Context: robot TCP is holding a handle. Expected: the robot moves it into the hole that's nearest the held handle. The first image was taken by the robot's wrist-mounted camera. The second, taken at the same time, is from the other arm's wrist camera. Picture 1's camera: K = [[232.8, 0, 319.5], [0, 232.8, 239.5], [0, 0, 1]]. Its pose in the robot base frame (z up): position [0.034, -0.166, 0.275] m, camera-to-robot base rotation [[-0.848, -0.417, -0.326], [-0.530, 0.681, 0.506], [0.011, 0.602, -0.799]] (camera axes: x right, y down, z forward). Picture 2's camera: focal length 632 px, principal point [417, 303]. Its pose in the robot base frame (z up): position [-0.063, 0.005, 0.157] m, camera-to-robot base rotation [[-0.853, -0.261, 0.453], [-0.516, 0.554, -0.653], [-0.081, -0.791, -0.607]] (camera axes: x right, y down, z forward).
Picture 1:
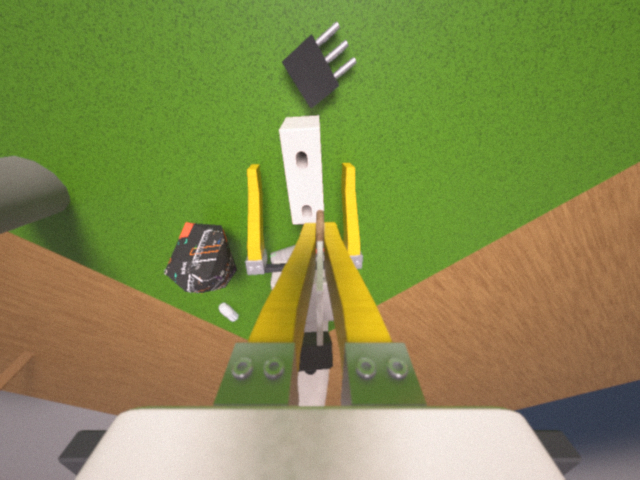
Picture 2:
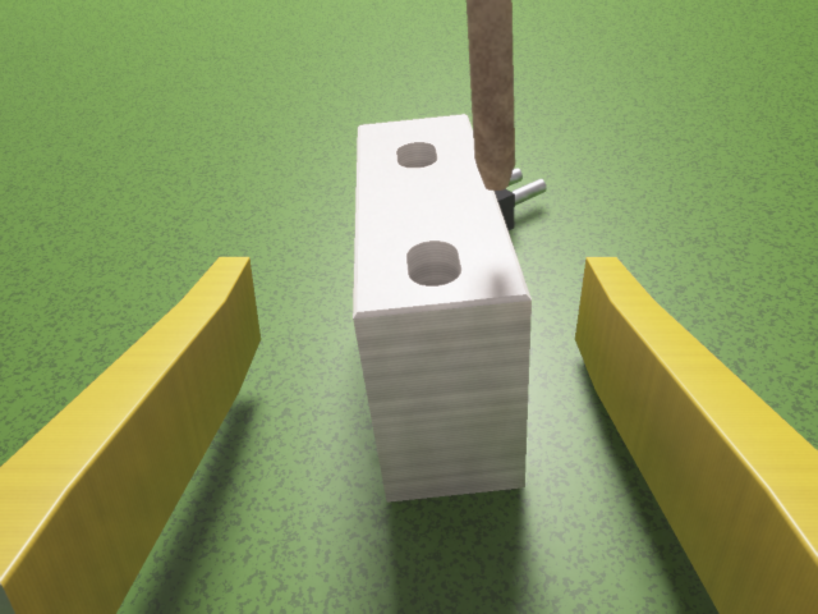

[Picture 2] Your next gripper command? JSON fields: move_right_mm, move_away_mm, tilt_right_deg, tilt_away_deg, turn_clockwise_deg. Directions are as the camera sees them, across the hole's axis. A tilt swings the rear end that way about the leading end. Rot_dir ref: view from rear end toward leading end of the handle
{"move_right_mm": -11.2, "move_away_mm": -5.1, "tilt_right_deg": 1, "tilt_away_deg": -9, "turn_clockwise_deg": -3}
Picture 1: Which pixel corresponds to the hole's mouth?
[307, 211]
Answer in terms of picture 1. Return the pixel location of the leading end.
[320, 214]
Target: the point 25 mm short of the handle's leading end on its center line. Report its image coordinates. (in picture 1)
[320, 226]
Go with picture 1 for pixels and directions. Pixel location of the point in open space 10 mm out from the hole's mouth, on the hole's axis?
[306, 217]
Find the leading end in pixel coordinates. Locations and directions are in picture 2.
[495, 184]
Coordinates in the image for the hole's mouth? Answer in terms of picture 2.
[433, 262]
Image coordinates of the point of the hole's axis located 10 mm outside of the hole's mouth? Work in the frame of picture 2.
[429, 212]
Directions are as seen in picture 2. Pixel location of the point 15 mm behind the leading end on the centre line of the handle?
[491, 92]
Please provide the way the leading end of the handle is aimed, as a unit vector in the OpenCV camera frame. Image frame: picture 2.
[0.09, 0.87, 0.48]
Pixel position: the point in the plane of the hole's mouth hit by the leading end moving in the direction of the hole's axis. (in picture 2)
[495, 243]
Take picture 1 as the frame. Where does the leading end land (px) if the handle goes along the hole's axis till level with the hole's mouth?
[319, 207]
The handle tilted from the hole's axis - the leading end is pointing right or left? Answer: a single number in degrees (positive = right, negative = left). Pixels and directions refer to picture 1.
1
